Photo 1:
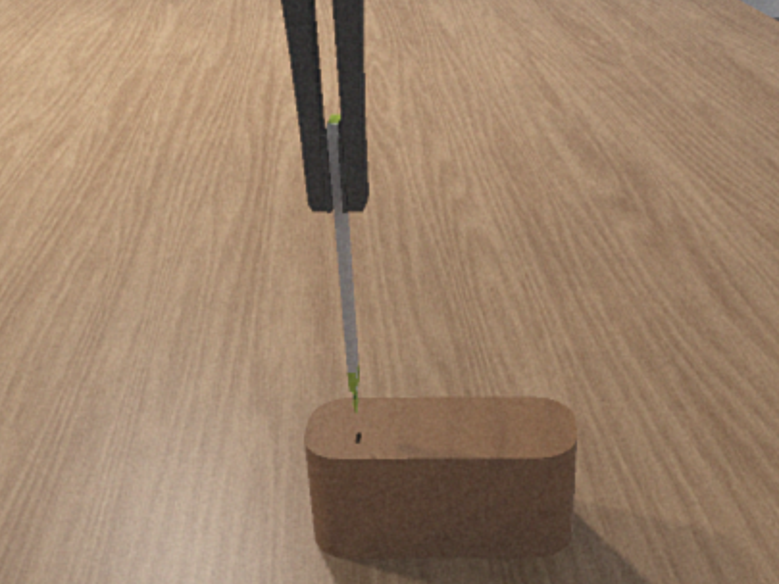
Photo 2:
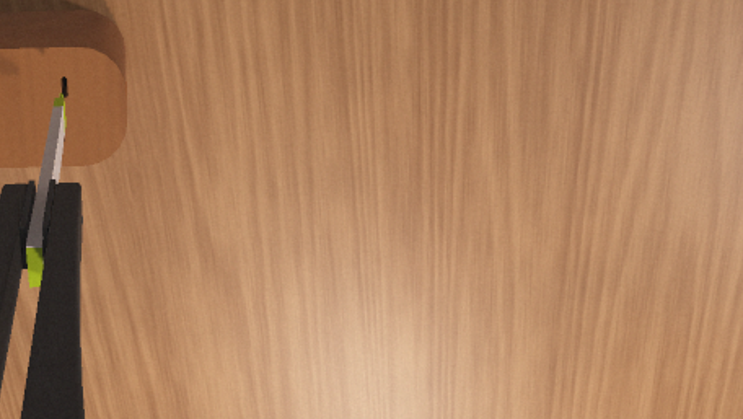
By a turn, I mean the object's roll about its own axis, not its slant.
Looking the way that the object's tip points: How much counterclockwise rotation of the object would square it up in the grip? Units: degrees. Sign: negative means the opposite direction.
0
